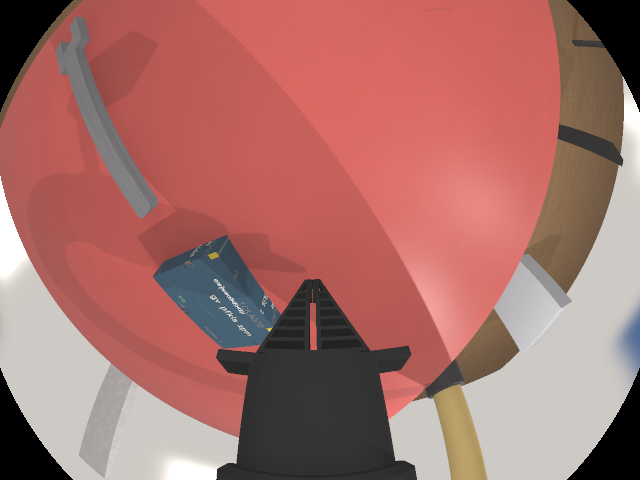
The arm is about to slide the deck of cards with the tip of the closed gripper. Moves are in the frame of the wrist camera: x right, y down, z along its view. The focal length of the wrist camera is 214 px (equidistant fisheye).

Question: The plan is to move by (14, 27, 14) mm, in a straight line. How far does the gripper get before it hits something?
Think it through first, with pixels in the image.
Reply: Path of the gripper's tip: (312, 281) to (331, 312)
Height above the table: 9 mm to 12 mm
Nothing is in the way.
Answer: All the way

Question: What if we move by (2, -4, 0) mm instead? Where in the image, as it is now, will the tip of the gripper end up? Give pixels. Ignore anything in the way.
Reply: (316, 275)
